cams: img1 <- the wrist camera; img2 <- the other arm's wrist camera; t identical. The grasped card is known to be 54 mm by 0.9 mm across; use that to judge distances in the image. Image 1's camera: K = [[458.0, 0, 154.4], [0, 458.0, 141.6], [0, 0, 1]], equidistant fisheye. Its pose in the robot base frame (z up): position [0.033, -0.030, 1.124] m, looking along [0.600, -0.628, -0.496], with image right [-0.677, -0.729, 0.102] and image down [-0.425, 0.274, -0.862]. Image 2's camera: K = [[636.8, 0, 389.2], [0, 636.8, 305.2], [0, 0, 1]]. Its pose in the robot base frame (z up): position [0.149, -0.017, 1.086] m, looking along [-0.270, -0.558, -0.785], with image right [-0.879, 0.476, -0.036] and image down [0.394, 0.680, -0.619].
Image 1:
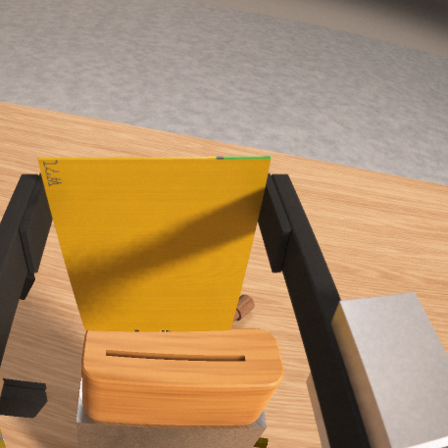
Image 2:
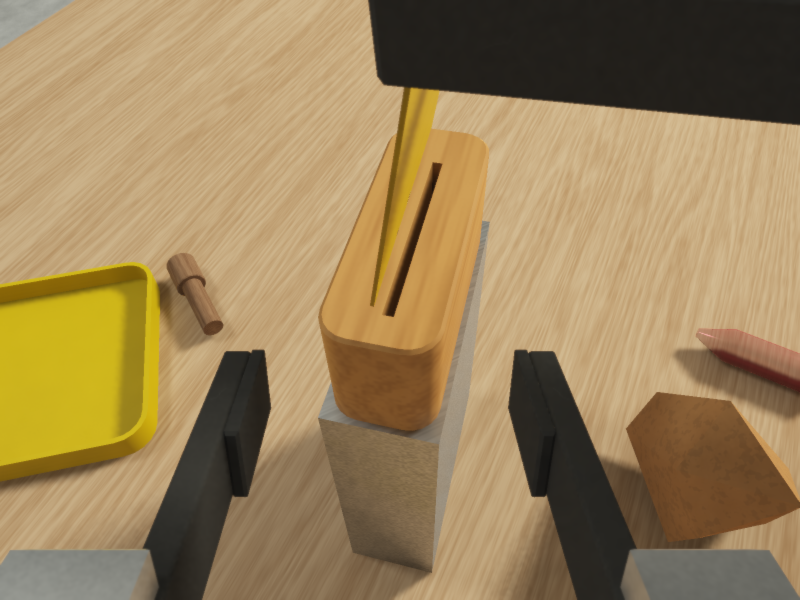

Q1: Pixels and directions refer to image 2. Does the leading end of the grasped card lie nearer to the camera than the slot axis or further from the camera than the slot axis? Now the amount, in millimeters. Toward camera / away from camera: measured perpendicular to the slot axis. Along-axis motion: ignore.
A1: nearer, 9.0 mm
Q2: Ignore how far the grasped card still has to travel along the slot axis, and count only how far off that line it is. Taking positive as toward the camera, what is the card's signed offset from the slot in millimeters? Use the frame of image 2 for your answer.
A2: +9.0 mm
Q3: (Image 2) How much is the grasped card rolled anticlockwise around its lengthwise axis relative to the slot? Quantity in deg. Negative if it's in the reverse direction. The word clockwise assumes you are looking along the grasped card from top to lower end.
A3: 0
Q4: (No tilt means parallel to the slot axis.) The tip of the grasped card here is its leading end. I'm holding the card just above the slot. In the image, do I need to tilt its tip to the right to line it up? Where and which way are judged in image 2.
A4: Yes
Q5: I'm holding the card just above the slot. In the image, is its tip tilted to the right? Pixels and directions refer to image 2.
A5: No
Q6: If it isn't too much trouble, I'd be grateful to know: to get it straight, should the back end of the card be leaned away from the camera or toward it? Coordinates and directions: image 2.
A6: Away
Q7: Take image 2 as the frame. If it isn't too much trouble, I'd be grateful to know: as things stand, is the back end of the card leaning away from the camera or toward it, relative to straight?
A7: Toward
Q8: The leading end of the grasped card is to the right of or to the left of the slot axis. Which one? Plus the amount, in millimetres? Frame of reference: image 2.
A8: left, 2.7 mm
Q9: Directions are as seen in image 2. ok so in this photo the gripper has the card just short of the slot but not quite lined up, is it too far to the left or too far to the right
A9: too far to the left
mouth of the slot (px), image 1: (176, 357)
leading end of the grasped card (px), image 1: (157, 331)
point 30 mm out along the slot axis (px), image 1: (188, 311)
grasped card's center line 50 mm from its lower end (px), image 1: (155, 252)
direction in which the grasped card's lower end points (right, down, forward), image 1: [0.01, 0.77, 0.64]
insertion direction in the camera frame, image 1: [-0.10, 0.86, 0.50]
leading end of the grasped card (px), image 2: (403, 208)
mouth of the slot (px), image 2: (415, 231)
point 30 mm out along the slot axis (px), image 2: (414, 134)
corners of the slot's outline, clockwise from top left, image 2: (432, 162), (442, 163), (393, 317), (381, 315)
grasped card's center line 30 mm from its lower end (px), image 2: (423, 109)
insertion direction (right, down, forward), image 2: [0.04, 0.62, 0.78]
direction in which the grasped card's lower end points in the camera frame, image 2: [-0.10, 0.49, 0.87]
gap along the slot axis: 16.5 mm
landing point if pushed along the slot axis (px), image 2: (404, 257)
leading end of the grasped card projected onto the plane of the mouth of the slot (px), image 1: (153, 355)
